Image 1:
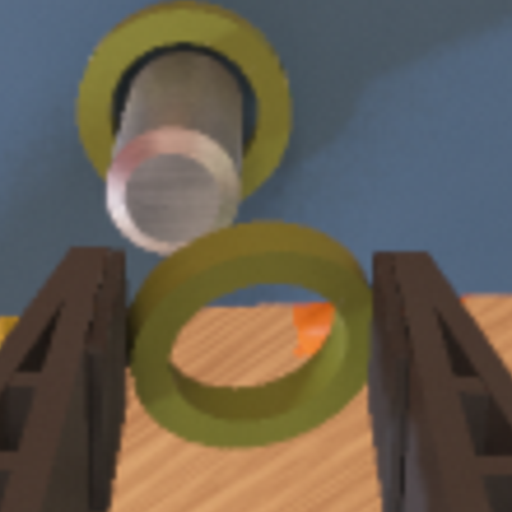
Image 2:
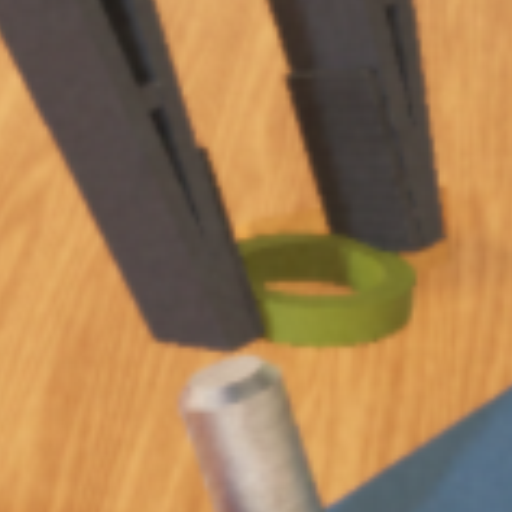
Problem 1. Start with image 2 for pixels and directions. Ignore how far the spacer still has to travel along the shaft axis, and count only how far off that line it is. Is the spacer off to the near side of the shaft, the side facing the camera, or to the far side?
near
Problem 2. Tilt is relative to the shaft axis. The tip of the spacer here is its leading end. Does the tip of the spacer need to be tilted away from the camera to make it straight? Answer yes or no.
no
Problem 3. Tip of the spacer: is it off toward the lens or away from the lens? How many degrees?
Away from the lens, 6.7°
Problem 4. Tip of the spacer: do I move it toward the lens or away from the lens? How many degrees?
Toward the lens, 6.7°
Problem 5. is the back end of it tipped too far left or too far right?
right
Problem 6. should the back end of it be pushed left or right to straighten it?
left
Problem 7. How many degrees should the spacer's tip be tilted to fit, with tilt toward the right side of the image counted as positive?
18.9°
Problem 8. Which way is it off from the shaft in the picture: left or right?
Right
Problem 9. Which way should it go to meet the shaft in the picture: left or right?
Left
